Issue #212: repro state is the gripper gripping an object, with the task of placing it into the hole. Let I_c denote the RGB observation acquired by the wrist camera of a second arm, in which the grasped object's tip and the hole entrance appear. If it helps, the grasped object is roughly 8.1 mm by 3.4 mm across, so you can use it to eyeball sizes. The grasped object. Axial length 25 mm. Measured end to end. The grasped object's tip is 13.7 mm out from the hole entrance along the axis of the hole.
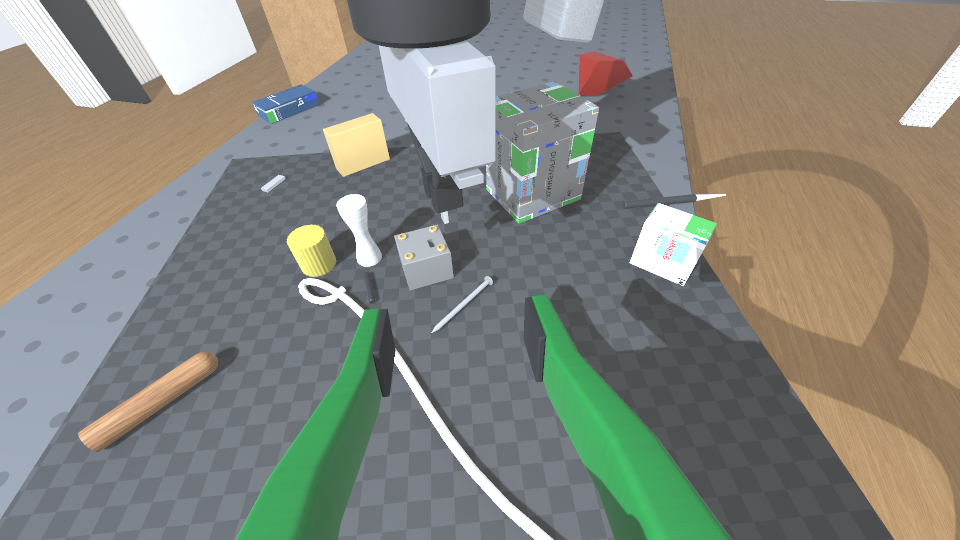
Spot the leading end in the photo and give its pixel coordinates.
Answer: (445, 220)
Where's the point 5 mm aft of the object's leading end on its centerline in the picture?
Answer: (444, 214)
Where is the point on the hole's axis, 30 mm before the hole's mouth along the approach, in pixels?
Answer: (425, 211)
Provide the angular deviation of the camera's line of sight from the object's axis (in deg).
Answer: 50
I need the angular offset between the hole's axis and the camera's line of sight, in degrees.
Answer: 47
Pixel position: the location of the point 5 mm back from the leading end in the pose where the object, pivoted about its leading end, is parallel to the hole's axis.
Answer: (444, 214)
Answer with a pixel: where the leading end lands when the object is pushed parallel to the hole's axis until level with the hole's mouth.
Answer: (446, 234)
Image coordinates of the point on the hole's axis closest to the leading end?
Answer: (428, 229)
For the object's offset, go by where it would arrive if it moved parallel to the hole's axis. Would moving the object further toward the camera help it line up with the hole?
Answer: Yes
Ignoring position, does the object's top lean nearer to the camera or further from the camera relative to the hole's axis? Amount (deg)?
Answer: Can't tell exactly from this view: somewhere between 10 degrees nearer and 19 degrees further. I'd look again from closer, or from another side.
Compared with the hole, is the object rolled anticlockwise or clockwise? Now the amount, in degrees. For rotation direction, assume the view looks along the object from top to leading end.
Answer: Can't tell exactly from this view: probably between 5 degrees clockwise and 26 degrees anticlockwise. A closer look or another angle would help.
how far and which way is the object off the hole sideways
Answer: 12.4 mm right
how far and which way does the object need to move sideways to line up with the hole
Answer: 12.4 mm left
